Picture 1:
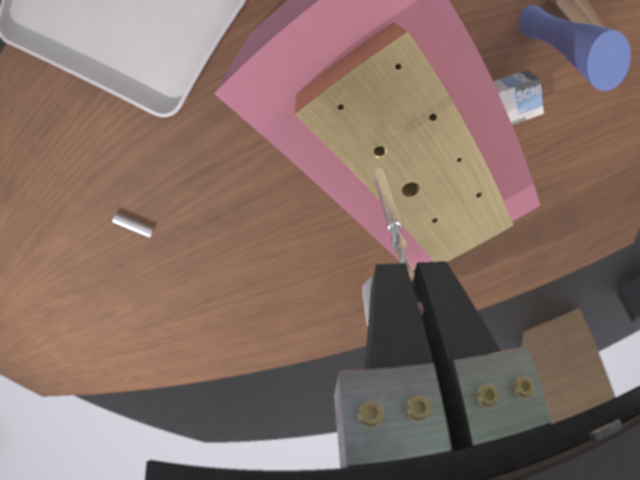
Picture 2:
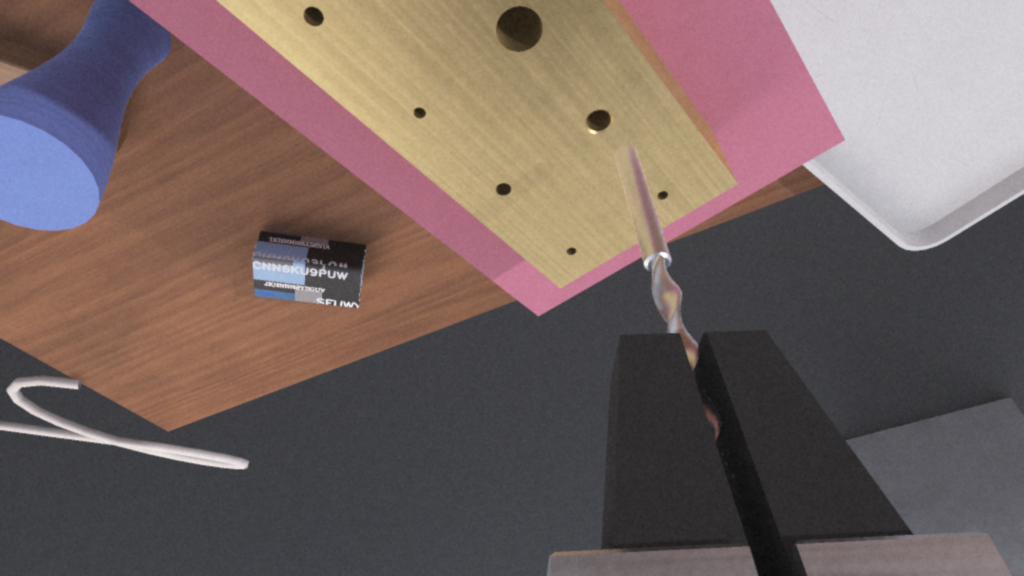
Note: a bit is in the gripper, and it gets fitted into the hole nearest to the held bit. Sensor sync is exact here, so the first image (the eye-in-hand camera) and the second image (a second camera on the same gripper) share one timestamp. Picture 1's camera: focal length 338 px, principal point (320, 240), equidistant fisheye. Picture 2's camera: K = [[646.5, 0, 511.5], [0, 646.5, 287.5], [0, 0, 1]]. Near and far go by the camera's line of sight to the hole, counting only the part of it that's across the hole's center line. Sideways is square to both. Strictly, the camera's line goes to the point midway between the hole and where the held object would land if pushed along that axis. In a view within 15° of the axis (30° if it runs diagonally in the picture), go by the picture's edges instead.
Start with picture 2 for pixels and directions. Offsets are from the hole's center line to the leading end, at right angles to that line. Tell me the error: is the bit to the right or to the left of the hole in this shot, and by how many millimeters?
To the right, 2.8 millimeters
